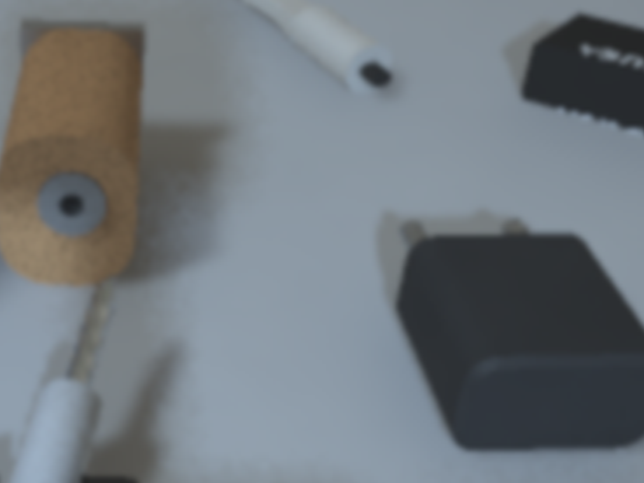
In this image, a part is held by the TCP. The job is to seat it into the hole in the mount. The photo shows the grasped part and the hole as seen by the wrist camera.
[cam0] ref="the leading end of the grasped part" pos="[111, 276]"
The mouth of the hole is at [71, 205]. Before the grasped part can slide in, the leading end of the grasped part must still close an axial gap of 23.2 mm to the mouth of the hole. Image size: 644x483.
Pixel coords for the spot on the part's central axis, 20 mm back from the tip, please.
[84, 359]
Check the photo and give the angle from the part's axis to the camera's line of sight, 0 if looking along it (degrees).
41°
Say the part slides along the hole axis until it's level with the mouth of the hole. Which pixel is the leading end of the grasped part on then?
[116, 207]
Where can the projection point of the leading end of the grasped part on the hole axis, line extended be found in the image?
[62, 274]
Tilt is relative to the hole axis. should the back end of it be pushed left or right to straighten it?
right
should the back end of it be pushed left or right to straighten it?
right
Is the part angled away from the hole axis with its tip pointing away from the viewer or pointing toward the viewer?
Toward
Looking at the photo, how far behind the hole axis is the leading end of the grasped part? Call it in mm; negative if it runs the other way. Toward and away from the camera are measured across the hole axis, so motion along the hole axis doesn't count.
-0.5
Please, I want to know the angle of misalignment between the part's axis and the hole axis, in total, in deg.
13°
